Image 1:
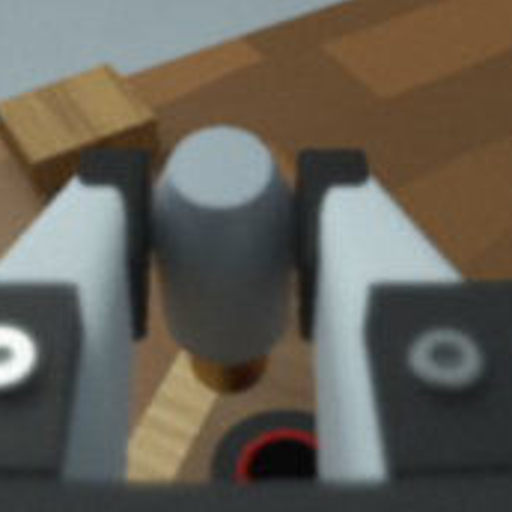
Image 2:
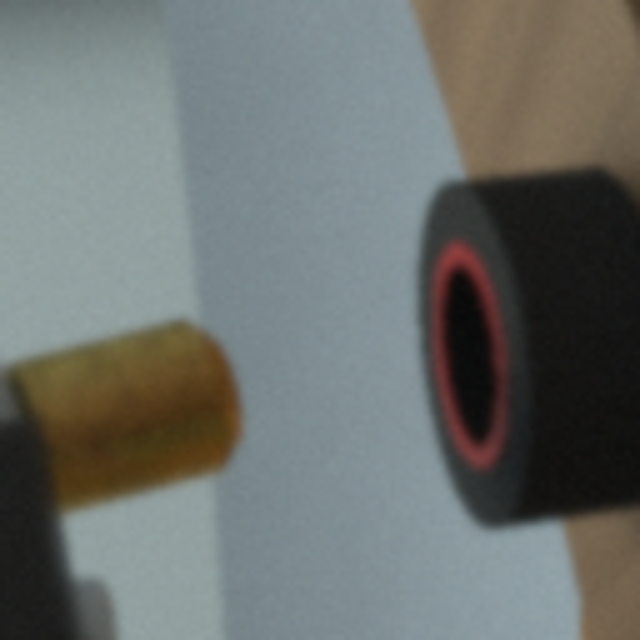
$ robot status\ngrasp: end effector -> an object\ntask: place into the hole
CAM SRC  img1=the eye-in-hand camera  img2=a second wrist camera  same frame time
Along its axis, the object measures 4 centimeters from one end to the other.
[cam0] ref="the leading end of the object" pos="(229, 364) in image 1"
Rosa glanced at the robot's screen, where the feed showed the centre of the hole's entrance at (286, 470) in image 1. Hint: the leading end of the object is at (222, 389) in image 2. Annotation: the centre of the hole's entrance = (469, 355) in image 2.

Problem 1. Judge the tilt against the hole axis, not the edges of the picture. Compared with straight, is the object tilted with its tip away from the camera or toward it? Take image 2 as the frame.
It's tilted with its tip away from the camera.
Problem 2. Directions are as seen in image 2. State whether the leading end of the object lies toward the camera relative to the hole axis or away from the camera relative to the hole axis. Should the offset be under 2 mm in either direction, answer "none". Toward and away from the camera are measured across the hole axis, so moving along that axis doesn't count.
Away
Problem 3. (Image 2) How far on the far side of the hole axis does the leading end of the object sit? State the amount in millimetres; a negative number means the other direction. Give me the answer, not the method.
+11
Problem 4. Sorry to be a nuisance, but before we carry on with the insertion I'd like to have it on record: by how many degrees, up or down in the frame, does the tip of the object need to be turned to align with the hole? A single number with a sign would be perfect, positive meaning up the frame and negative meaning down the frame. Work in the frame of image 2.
-8°
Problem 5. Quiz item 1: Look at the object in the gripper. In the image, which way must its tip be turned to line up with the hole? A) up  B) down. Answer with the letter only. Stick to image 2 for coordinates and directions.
B
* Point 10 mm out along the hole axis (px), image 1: (290, 427)
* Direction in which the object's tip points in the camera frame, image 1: [0.03, 0.63, 0.78]
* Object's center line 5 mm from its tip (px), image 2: (146, 410)
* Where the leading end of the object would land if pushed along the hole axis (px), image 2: (418, 365)
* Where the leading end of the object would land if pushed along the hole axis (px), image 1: (229, 421)
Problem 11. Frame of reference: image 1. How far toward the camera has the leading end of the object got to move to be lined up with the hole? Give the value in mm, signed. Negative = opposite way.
+7
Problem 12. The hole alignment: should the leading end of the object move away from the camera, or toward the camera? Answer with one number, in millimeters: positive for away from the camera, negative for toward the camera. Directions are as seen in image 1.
-7
